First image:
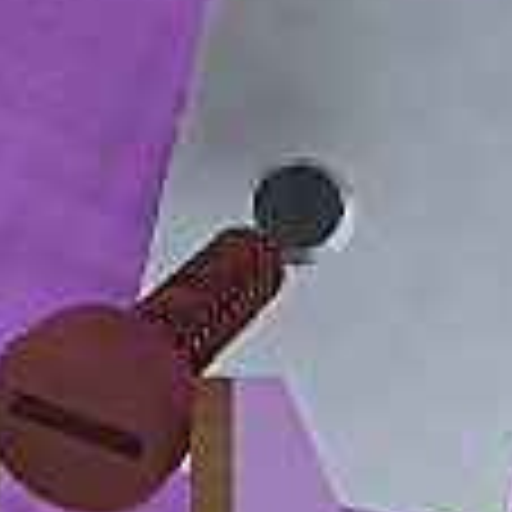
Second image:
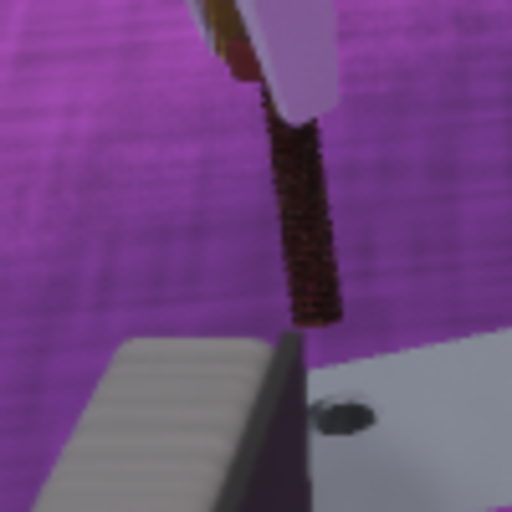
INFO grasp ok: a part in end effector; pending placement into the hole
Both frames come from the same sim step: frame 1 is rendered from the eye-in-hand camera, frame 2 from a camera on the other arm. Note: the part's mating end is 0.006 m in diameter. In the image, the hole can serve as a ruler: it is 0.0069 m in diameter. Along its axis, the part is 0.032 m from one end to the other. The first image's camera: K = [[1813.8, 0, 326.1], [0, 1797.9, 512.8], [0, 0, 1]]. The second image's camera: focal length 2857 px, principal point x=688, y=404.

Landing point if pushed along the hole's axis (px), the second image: x=329, y=399
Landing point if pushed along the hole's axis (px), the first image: x=252, y=212
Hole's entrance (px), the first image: x=298, y=212
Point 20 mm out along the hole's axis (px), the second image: x=321, y=259
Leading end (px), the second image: x=318, y=321
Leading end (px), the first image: x=246, y=266
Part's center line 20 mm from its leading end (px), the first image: x=151, y=355
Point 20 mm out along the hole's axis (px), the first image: x=293, y=322
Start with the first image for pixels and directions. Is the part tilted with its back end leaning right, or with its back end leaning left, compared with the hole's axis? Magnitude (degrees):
14.8° left
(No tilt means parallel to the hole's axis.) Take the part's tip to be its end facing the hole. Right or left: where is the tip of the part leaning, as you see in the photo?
right
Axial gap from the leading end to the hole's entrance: 10.4 mm
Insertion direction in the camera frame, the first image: [0.00, -0.51, 0.86]
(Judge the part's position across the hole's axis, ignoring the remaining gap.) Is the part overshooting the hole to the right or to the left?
left
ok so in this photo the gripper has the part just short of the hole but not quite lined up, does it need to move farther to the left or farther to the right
farther to the right
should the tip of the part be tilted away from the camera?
no
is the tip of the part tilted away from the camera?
yes
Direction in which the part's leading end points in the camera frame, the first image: [0.25, -0.39, 0.89]
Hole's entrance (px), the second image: x=343, y=413
